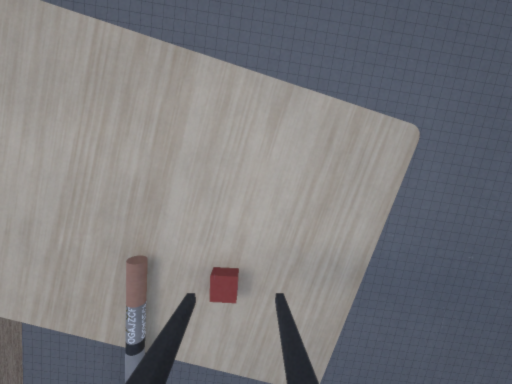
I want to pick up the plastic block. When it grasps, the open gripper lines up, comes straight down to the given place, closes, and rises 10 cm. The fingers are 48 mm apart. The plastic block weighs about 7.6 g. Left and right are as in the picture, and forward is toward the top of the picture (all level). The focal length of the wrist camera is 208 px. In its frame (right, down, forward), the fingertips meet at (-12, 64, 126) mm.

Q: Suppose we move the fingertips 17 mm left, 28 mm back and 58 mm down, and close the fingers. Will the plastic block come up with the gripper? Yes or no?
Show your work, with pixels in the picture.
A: Open fingertips: (195, 284) and (248, 284)
Their height above the table: 7 mm
Way in: clear.
The fingers overlap it by 8 mm from their tips.
Width at the pads: 23 mm
Once gripped, the pads press on it head-on.
Weight: about 7.6 g
Center of mass: (224, 284), 1 mm horizontally from the middle of where it's gripped
The pads can hold that.
Answer: Yes
